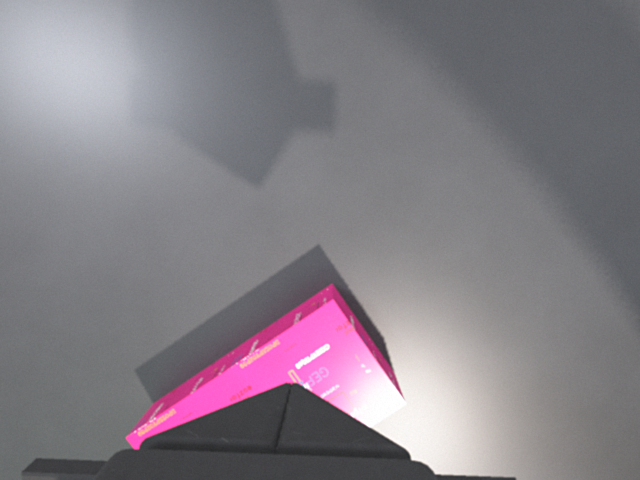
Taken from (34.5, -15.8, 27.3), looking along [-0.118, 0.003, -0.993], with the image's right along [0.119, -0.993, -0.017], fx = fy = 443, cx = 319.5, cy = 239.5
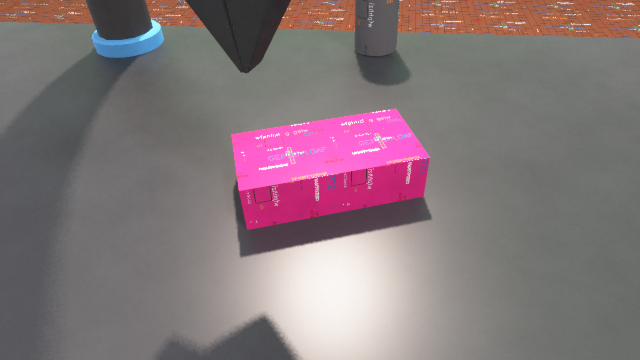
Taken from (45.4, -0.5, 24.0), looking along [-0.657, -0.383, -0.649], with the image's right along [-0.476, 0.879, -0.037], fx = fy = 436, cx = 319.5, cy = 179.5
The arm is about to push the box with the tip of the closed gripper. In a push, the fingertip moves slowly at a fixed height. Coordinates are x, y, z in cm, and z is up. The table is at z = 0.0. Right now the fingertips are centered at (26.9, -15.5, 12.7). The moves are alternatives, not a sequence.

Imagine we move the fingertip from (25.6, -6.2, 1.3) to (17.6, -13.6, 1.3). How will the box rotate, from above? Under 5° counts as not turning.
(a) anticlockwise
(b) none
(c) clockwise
a

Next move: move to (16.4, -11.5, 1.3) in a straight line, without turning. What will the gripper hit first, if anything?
The box

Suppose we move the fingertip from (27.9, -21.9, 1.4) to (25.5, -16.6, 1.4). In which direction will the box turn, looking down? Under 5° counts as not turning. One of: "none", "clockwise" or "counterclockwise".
counterclockwise

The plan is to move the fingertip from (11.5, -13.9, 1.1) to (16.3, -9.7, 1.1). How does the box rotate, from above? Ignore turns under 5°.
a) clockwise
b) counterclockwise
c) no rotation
a

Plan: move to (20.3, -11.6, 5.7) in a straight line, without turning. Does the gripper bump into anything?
No

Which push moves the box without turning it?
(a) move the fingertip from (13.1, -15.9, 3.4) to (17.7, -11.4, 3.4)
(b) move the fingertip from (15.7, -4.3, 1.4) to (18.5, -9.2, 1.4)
(b)

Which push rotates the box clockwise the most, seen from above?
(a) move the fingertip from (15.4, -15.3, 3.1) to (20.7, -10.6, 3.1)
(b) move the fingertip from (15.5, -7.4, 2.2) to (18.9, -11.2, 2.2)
(a)

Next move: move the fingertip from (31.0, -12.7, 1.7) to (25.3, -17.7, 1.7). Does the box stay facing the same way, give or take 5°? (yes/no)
no

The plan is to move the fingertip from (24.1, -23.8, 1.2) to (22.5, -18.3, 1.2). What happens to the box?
It slides along with almost no turn.

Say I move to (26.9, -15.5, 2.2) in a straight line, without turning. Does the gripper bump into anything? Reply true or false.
true

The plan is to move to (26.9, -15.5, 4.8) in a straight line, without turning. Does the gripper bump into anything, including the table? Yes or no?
No

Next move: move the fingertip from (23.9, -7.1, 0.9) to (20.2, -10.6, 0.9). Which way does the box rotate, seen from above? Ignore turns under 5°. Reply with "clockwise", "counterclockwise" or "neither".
counterclockwise

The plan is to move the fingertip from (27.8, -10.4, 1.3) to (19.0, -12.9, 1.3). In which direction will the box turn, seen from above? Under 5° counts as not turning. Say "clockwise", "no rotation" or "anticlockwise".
anticlockwise
